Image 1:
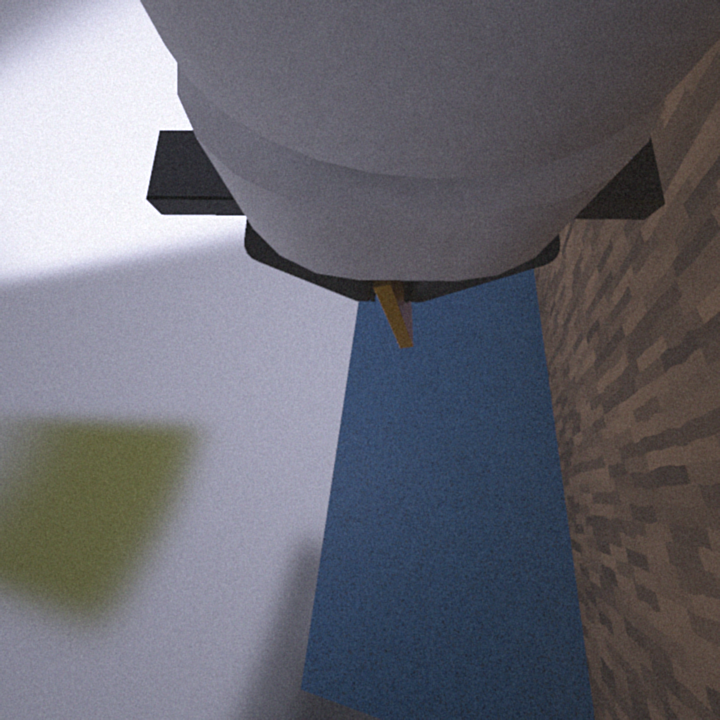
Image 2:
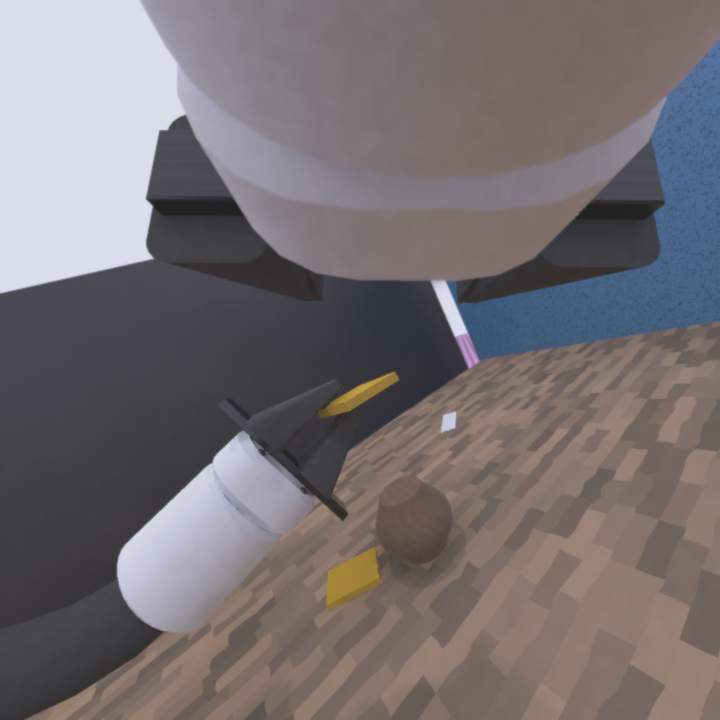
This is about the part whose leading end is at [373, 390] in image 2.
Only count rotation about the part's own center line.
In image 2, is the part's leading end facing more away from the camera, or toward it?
Toward
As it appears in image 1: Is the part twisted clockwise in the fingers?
No
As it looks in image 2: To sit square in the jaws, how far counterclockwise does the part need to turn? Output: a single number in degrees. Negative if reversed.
17
